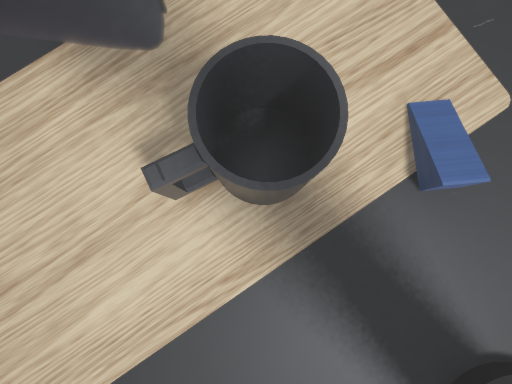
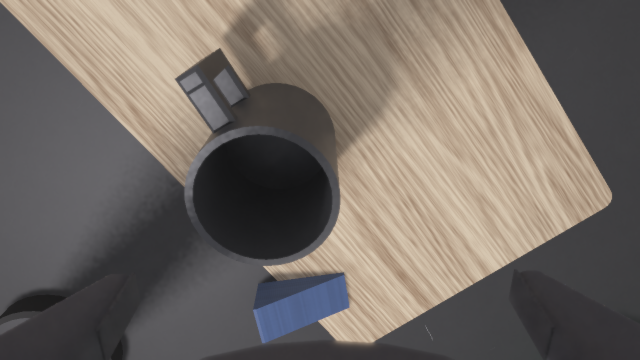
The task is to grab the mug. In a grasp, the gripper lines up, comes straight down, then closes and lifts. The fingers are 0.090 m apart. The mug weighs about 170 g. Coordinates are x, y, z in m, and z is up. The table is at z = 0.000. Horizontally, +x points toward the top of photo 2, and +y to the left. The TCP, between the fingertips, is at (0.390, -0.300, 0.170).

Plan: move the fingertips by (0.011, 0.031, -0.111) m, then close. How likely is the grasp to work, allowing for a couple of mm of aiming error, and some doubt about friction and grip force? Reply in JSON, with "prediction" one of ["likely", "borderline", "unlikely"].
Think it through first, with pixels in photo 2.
Open fingertips: (154, 114) and (354, 112)
Their height above the table: 0.059 m
Way in: clear.
The fingers overlap it by 0.022 m from their tips.
Width at the pads: 0.045 m
Once gripped, the pads press on it head-on.
Weight: about 170 g
Center of mass: (266, 152), 0.026 m horizontally from the middle of where it's gripped
The pads can hold that.
Answer: {"prediction": "likely"}

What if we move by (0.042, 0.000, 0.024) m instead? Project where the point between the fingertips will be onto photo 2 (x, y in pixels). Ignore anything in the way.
(325, 161)

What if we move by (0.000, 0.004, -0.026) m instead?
(309, 230)

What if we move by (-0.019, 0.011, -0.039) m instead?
(290, 259)

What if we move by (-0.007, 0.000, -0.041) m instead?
(323, 225)

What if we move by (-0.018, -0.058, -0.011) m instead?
(529, 314)

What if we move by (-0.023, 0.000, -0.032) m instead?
(323, 282)
